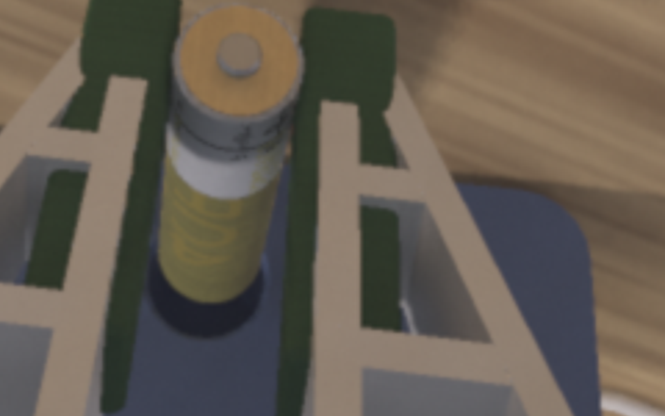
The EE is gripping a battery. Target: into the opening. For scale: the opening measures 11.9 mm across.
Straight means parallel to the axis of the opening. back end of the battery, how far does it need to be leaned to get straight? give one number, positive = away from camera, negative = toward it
+6°
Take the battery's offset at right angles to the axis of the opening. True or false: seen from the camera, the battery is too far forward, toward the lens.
False
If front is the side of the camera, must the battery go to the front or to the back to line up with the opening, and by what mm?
To the front, 2 mm.
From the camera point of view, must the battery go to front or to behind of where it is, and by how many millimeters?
To front, 2 mm
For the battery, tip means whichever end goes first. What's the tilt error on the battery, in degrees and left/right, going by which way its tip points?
2° left
